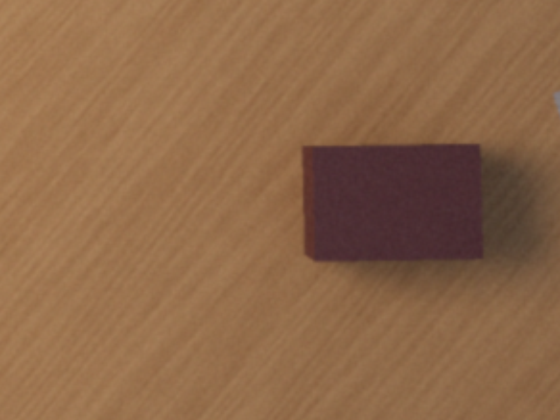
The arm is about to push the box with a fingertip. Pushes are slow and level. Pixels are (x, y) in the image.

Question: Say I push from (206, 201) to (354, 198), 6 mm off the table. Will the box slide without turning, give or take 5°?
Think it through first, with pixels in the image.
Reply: In the image, it goes mostly right.
The center of mass is at (389, 200). Projected to the push's height, it's at (384, 199).
The push's line passes through the center of mass.
Pushing right, through the center of mass, slides it with almost no turn.
Answer: Yes.
